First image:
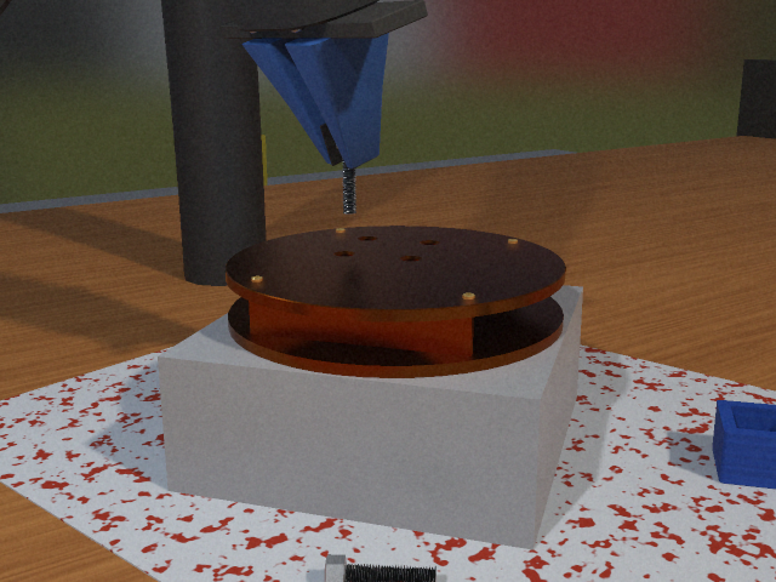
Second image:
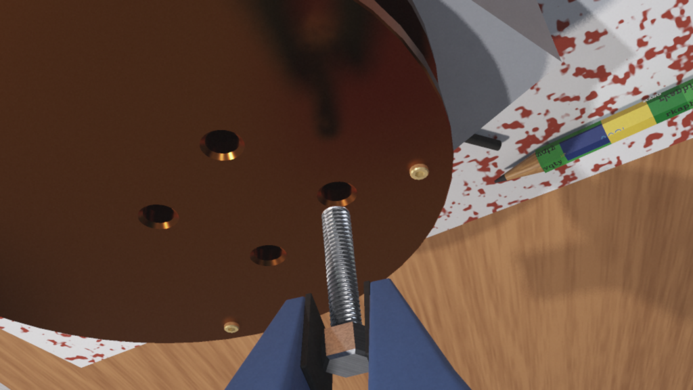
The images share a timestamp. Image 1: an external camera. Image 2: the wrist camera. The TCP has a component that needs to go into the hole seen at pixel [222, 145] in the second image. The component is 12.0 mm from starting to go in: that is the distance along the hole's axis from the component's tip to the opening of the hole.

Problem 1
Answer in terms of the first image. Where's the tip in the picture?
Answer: (349, 213)
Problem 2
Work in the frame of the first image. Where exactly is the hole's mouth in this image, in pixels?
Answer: (344, 253)
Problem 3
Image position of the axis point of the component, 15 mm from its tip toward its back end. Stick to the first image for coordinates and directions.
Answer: (349, 179)
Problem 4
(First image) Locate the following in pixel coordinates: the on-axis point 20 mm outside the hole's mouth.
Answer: (343, 205)
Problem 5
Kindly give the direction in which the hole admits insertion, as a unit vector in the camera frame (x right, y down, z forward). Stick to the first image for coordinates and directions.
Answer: [0.01, 0.96, 0.27]
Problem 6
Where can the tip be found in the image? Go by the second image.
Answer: (335, 213)
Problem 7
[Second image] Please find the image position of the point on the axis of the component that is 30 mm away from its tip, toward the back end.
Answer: (348, 344)
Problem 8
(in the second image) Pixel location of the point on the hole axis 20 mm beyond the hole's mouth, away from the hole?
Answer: (219, 222)
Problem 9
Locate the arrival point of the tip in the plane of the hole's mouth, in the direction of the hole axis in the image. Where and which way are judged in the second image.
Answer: (331, 170)
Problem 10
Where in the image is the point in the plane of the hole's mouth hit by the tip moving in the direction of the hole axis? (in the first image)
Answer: (350, 240)
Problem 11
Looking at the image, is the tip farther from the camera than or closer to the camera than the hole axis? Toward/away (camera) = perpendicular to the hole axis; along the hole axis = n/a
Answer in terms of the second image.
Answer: farther
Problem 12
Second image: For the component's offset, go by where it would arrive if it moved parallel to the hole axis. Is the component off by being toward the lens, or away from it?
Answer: Away from the lens, 9 mm.
